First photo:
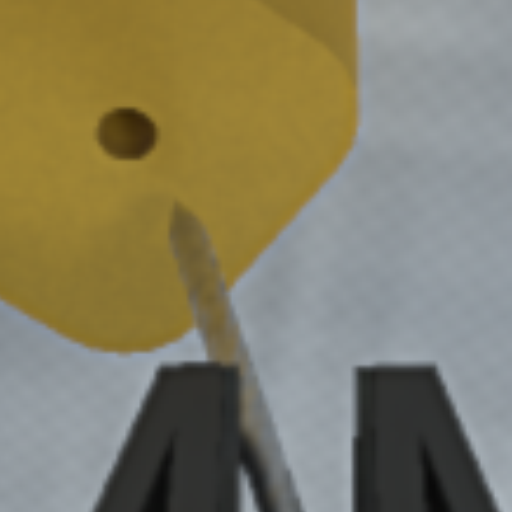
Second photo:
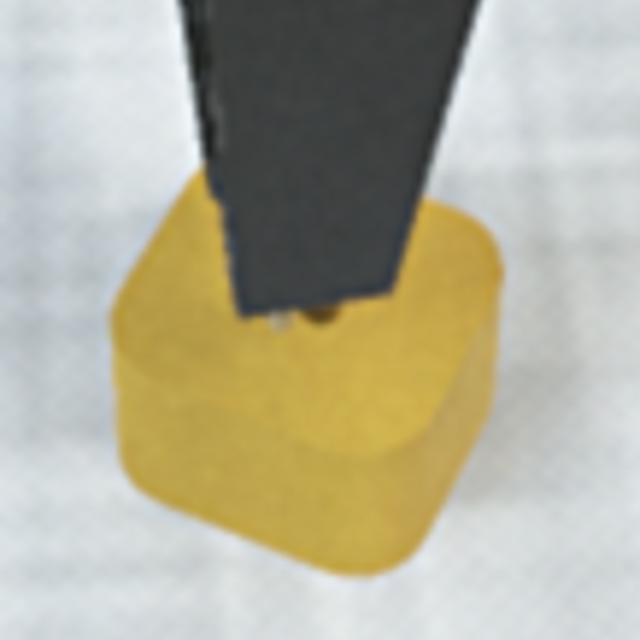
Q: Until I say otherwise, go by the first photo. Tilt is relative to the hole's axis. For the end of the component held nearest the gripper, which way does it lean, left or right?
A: right
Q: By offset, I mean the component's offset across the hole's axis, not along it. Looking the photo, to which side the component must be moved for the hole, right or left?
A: Left
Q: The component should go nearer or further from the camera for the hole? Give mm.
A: Nearer, 4 mm.
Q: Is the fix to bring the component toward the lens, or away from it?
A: Toward the lens, 4 mm.
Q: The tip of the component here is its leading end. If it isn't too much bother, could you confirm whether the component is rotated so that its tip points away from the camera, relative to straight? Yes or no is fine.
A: Yes
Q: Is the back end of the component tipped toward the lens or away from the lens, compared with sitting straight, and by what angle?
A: Toward the lens, 1.7°
